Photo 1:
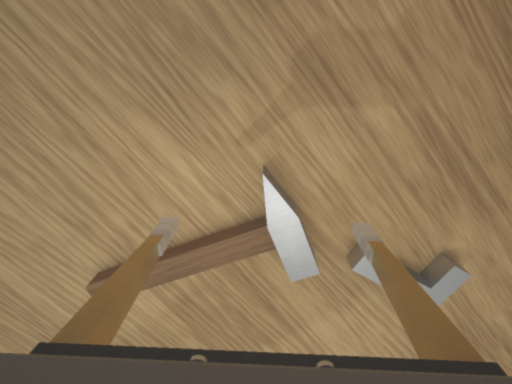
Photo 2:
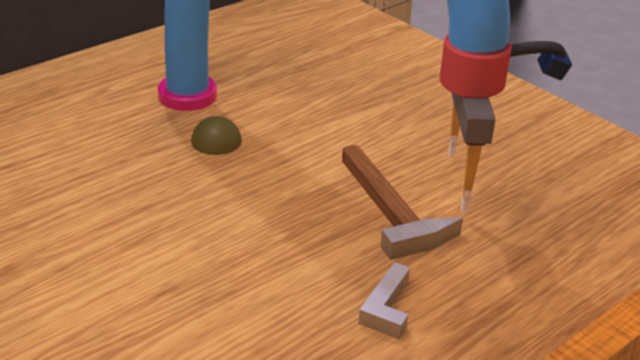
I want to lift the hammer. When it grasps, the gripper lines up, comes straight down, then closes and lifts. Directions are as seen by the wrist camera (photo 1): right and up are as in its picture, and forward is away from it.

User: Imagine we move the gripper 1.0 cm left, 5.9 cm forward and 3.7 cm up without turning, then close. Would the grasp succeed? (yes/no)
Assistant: no
